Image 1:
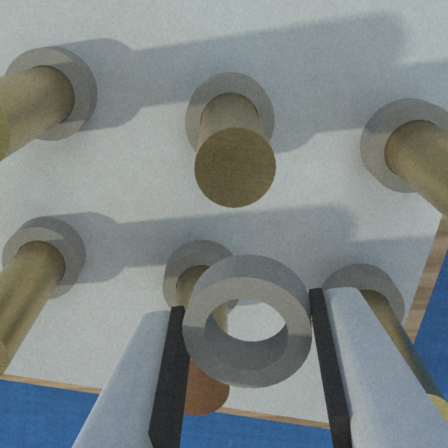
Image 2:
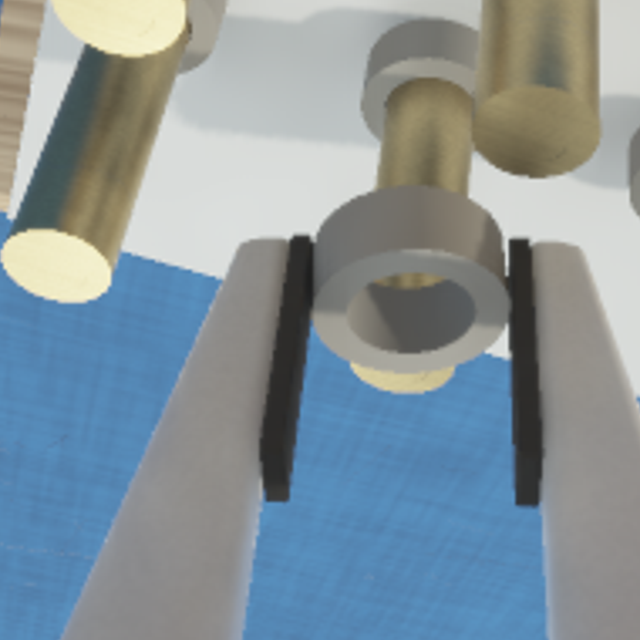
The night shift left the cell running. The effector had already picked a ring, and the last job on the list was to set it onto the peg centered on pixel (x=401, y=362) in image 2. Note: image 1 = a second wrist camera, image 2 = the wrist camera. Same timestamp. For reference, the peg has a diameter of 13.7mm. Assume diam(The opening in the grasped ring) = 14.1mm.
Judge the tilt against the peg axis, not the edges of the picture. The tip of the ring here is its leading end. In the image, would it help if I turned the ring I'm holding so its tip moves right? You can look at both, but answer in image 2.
Yes
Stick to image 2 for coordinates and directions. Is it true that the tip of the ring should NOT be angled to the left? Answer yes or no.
yes
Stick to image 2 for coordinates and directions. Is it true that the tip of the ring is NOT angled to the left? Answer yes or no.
no
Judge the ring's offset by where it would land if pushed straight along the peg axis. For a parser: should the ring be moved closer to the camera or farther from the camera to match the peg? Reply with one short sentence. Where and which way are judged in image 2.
It should be moved farther from the camera.
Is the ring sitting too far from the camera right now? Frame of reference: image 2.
No
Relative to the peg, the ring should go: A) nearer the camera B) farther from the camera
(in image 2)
B
